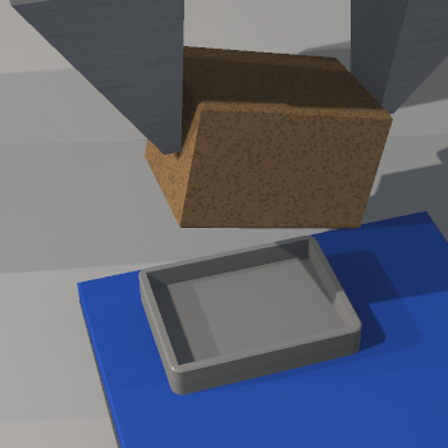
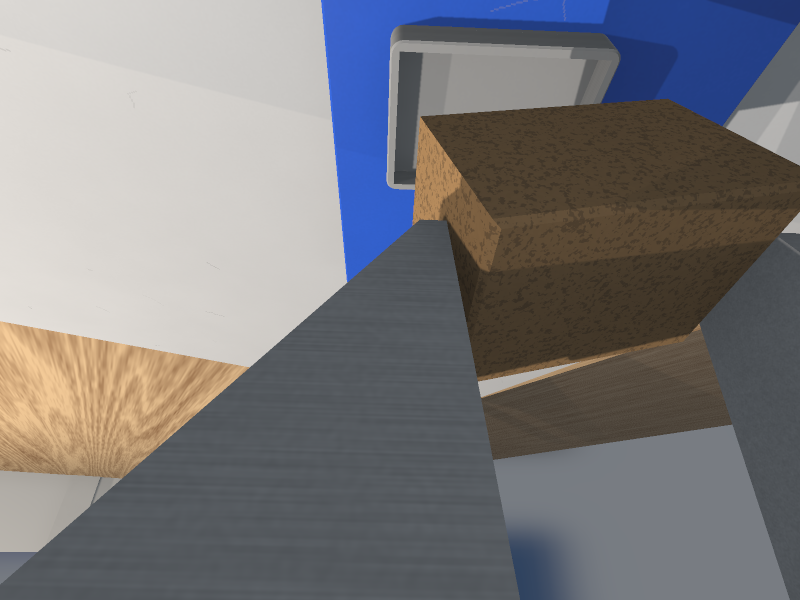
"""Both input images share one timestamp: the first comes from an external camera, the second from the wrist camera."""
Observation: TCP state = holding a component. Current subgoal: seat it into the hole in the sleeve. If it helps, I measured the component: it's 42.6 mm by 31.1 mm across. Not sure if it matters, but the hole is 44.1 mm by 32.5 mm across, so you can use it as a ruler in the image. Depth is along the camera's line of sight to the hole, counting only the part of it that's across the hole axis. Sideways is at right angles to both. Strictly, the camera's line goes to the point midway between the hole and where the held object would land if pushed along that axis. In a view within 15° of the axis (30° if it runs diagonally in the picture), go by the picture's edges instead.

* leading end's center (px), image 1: (250, 194)
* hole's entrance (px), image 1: (247, 298)
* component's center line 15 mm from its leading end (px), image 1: (263, 135)
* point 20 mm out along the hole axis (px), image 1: (248, 237)
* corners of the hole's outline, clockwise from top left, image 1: (145, 272), (309, 238), (355, 324), (178, 365)
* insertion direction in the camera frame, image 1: [-0.02, 0.69, 0.72]
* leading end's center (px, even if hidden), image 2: (522, 192)
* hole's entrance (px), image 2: (488, 130)
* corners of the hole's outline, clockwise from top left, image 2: (399, 51), (612, 60), (554, 189), (393, 183)
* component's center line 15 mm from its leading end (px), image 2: (565, 241)
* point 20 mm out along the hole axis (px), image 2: (500, 182)
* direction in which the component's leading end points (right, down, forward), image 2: [-0.22, -0.70, 0.67]
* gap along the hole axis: 2.9 cm
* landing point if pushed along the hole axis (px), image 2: (499, 112)
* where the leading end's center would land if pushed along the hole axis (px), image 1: (248, 284)
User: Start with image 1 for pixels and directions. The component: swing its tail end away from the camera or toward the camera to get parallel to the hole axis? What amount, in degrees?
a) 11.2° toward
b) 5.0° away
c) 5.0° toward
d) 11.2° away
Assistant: a
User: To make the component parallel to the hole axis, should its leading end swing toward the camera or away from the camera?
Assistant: away
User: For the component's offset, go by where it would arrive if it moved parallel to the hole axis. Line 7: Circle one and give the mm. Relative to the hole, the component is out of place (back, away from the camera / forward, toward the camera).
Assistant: Back, away from the camera, 5 mm
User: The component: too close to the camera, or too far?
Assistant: Too far
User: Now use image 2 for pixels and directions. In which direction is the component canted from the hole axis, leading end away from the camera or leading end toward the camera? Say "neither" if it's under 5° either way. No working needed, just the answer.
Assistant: neither
